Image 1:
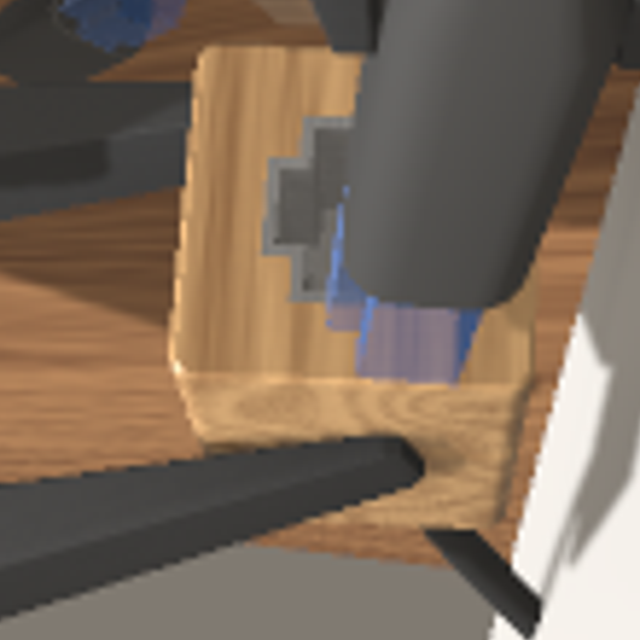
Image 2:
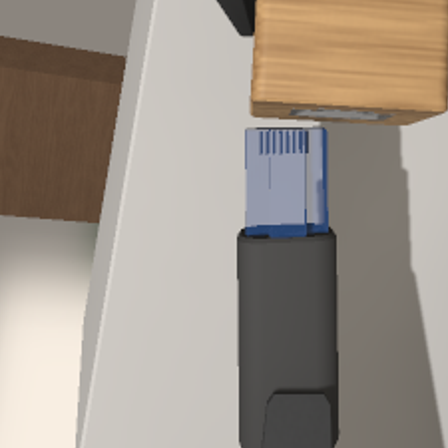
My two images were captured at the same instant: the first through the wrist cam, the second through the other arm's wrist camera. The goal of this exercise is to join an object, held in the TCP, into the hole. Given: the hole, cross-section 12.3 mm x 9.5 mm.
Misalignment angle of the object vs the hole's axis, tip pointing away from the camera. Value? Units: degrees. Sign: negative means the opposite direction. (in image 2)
-6

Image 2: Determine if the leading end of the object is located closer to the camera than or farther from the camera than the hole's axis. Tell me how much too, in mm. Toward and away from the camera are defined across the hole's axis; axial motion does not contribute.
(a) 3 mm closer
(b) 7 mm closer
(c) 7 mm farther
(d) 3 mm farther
d

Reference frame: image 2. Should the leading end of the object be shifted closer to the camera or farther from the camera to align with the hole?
Closer

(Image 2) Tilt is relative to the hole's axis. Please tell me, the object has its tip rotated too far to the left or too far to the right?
Too far to the left.

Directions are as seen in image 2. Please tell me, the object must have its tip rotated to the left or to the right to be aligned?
To the right.

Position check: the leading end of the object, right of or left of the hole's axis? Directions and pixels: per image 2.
Left

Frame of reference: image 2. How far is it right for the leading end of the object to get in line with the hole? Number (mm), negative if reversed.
8

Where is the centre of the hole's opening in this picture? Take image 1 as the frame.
(361, 210)

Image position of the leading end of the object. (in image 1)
(410, 303)

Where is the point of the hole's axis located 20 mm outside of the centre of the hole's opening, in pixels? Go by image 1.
(354, 83)

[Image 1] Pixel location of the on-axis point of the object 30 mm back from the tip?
(471, 82)

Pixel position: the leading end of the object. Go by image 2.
(285, 128)

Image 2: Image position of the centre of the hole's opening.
(339, 115)

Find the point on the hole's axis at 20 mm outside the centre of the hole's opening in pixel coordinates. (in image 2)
(333, 257)

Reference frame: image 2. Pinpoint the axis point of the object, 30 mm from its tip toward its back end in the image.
(287, 333)

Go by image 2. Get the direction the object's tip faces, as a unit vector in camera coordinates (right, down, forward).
[-0.01, -1.00, 0.01]

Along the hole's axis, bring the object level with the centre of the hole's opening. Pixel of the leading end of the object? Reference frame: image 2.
(285, 114)

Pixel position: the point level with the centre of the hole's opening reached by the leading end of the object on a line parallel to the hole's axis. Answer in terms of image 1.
(409, 313)

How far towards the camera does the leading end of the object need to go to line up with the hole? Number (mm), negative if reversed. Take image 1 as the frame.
-8

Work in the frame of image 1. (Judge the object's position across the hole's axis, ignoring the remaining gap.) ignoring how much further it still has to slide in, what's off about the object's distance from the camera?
it's too close

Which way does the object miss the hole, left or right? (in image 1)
right
